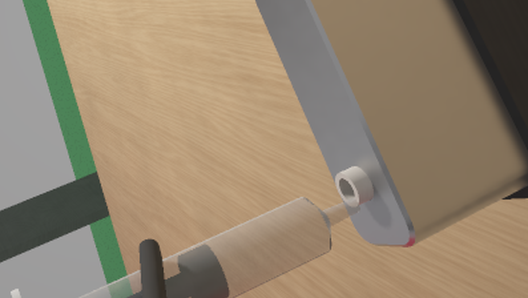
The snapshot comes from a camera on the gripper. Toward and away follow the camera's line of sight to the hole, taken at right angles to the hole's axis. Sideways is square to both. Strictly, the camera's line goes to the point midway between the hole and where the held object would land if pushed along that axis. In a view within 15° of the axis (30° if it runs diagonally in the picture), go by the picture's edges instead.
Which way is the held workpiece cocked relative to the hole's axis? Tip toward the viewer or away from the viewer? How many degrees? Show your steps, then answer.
Tip at (355, 204)
30 mm back along its center line: (237, 260)
If it were straight, that would be at (239, 261)
The difference has a component of 2.2 px away from the viewer
At about 1.56 px/mm, that's 2.2 / 1.56 = 1.4 mm
Its back end leans asin(1.4 / 30) = 3° that way, so its tip points toward the viewer
So: 3° toward
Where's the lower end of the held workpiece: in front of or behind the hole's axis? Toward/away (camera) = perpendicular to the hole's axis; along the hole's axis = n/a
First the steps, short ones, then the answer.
Tip at (355, 204), hole at (346, 190)
Gap along the axis ≈ 3.3 mm
Pushed straight in, it lands at (367, 199)
Its miss has a component of 14.0 px toward the viewer
Scale that way ≈ 2.18 px/mm
Offset = 14.0 / 2.18 = 6.4 mm
So: in front
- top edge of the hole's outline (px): (340, 178)
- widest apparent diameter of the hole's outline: 26 px
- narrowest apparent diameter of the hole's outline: 12 px
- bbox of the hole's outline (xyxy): [338, 178, 354, 201]
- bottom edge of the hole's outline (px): (353, 201)
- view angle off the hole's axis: 61°
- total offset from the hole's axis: 7.4 mm
